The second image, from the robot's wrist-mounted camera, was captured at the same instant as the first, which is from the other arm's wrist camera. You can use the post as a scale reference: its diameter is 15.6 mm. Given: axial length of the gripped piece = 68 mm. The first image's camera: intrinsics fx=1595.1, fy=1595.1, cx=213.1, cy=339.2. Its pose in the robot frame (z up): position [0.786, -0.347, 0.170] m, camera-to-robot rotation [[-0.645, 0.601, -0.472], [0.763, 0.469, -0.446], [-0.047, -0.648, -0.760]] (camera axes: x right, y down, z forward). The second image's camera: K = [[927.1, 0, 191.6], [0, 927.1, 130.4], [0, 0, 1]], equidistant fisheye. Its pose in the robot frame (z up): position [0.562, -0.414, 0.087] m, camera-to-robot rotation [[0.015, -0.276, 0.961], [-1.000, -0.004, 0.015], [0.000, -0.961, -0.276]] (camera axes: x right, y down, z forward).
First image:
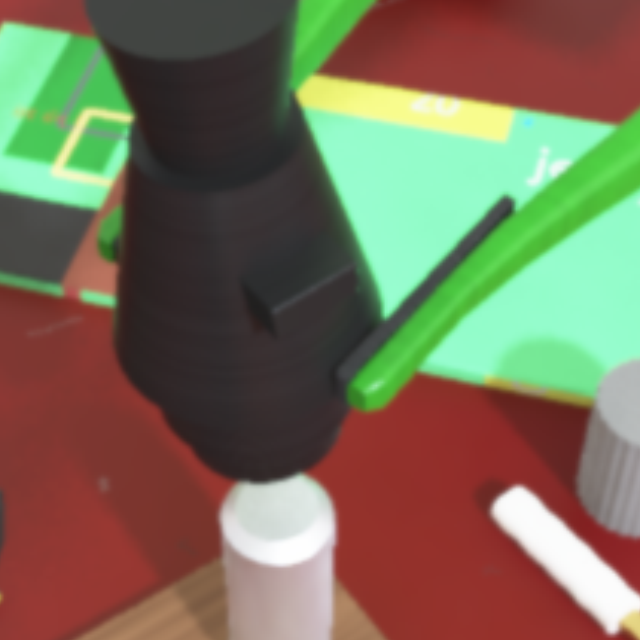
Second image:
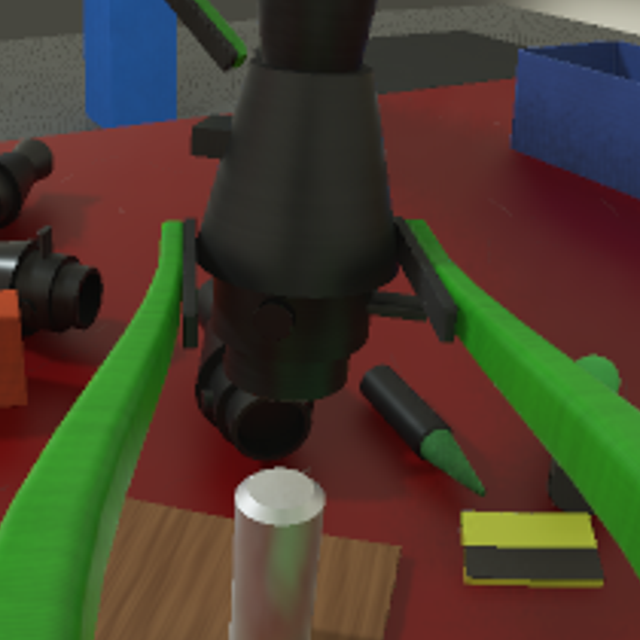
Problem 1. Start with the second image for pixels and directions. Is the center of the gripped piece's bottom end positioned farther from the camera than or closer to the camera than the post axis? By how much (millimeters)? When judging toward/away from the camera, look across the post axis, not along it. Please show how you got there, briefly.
The second image: bottom at (285, 373), post at (280, 487)
The first image: bottom at (263, 419), post at (277, 507)
Let g be the gap along the axis, d the offset away from the second image's camera, and s the offset to the right in the second image
s ≈ -0.3 mm
In the second image it looks 18.8 mm out along the axis: 0.79 g + 0.61 d = 18.8
In the first image it looks 11.1 mm out along the axis: 0.56 g - 0.57 d + 0.59 s = 11.1
Solving: g = 22.2 mm, d = 2.0 mm
Final answer: 2.0 mm farther
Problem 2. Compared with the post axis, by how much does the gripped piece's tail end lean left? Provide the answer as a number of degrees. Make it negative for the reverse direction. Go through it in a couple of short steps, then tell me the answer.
Bottom at (285, 373)
50 mm back along its center line: (311, 66)
If it were straight, that would be at (297, 69)
The difference has a component of 14.1 px right
At about 6.86 px/mm, that's 14.1 / 6.86 = 2.1 mm
Its tail end leans asin(2.1 / 50) = 2° that way, so its bottom points left
Final answer: -2
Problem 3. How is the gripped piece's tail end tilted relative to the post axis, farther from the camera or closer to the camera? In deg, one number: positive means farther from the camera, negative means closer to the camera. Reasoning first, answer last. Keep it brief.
Bottom at (285, 373)
50 mm back along its center line: (311, 66)
If it were straight, that would be at (297, 69)
The difference has a component of 4.7 px farther from the camera
At about 1.43 px/mm, that's 4.7 / 1.43 = 3.3 mm
Its tail end leans asin(3.3 / 50) = 4° that way, so its bottom points closer to the camera
Final answer: 4
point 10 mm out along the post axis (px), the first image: (275, 464)
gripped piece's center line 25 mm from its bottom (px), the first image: (242, 289)
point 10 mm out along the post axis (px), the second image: (283, 441)
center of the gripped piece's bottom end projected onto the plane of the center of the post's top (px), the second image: (279, 480)
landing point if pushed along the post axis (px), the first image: (267, 517)
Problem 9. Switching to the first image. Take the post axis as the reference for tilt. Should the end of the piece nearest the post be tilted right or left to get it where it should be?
left
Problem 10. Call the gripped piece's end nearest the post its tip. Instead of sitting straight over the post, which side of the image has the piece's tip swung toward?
Right
